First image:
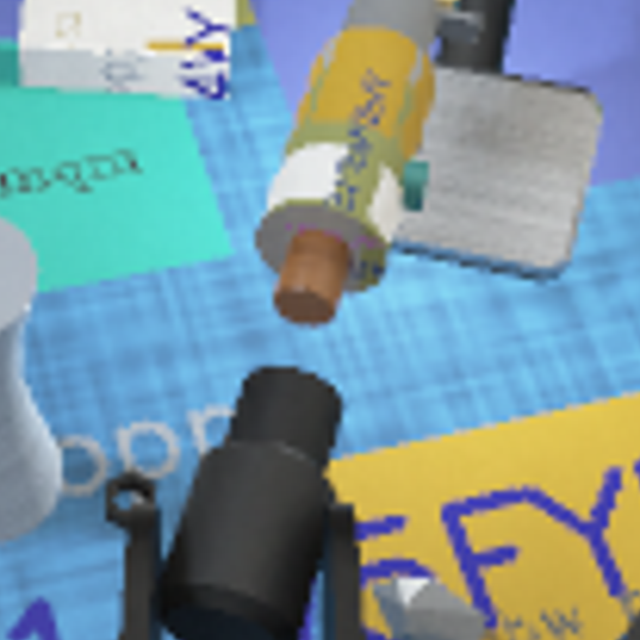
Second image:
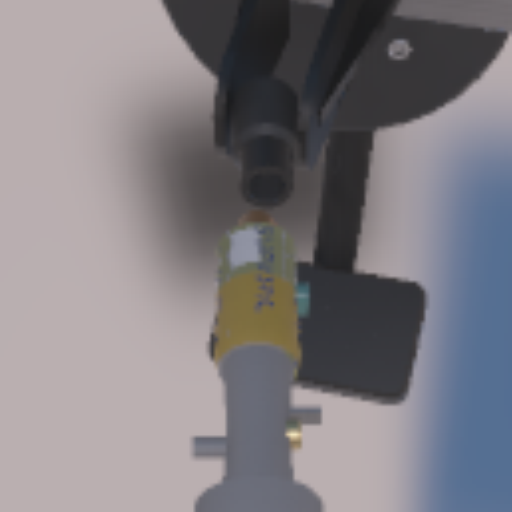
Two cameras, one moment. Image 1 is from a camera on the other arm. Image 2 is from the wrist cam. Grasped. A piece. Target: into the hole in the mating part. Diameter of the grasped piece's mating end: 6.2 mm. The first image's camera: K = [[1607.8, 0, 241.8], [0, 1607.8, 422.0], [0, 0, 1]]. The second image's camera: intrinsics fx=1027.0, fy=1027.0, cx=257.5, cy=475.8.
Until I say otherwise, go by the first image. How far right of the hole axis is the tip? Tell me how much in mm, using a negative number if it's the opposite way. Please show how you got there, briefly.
Tip at (303, 307), hole at (293, 397)
Gap along the axis ≈ 11.1 mm
Pushed straight in, it lands at (273, 403)
Its miss has a component of 16.7 px left
Scale that way ≈ 11.25 px/mm
Offset = 16.7 / 11.25 = 1.5 mm
Final answer: -1.5
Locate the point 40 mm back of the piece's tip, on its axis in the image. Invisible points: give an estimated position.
(393, 16)
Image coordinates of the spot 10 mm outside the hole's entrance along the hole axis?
(319, 309)
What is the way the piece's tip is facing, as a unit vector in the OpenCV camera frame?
[-0.26, 0.81, -0.52]
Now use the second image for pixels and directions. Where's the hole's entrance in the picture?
(266, 187)
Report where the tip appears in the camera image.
(256, 223)
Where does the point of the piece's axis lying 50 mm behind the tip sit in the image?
(258, 471)
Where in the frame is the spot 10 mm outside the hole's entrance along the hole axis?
(267, 227)
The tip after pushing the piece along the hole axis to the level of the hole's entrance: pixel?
(256, 179)
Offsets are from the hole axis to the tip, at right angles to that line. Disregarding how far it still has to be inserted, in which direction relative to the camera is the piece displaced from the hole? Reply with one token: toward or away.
toward
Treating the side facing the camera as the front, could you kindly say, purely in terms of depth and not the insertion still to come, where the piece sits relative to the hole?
In front of it
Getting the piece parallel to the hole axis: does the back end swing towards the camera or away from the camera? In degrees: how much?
0°
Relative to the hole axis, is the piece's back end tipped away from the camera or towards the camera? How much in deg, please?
0°
